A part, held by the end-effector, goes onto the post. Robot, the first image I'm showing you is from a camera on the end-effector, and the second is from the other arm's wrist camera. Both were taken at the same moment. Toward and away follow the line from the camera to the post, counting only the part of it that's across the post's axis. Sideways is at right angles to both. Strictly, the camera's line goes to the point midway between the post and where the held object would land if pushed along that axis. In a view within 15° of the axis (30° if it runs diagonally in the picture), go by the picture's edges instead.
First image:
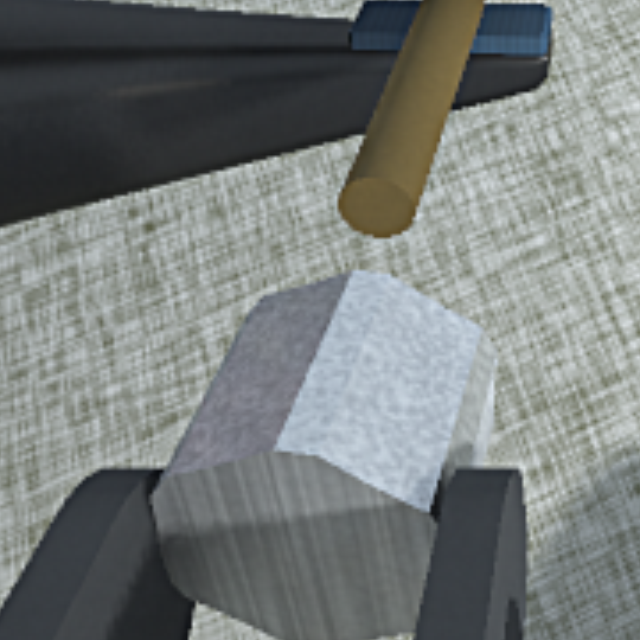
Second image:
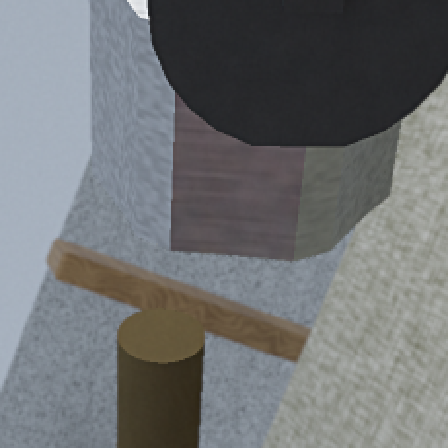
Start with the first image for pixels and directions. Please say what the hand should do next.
Swing the part's rear end 2 degrees right, pivoting on its leading end. Shift the part 3.8 mm left and 4.0 mm closer to the camera. Then guide it straight on.
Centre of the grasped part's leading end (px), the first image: [374, 367]
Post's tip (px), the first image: [376, 208]
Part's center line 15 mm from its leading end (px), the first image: [304, 550]
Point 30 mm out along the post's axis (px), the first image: [250, 543]
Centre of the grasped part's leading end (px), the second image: [240, 176]
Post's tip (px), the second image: [161, 334]
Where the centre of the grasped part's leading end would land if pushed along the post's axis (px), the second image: [230, 317]
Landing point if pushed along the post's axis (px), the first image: [409, 256]

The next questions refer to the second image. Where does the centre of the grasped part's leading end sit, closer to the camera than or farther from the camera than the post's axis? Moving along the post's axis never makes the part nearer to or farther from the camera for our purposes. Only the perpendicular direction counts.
Farther

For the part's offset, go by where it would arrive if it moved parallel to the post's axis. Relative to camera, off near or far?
Far
